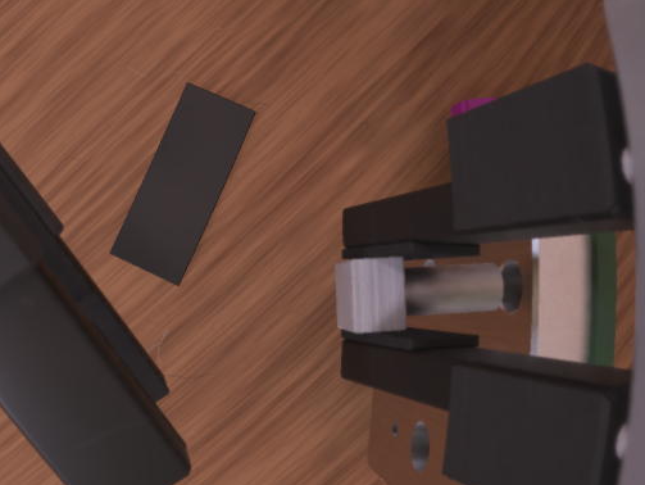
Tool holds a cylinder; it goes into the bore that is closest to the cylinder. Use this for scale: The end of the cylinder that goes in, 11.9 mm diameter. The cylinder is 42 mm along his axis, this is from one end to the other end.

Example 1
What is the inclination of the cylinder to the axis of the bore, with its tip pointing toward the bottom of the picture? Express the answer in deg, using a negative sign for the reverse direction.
-3

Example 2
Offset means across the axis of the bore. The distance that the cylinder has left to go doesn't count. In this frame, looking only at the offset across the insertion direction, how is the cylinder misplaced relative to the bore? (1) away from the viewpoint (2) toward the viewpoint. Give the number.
2

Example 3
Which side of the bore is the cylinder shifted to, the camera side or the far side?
The camera side, 3 mm.

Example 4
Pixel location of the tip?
(492, 286)

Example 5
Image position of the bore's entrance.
(509, 286)

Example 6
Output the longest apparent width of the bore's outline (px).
51 px

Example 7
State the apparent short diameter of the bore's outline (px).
24 px

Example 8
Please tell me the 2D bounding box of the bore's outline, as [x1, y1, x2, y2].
[497, 261, 521, 312]

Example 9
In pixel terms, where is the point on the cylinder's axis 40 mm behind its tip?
(353, 295)

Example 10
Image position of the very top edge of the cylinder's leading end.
(491, 262)

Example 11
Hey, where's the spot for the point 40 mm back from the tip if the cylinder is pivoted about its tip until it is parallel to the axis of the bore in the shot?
(353, 285)

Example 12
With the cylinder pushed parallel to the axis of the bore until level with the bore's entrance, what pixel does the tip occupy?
(515, 286)
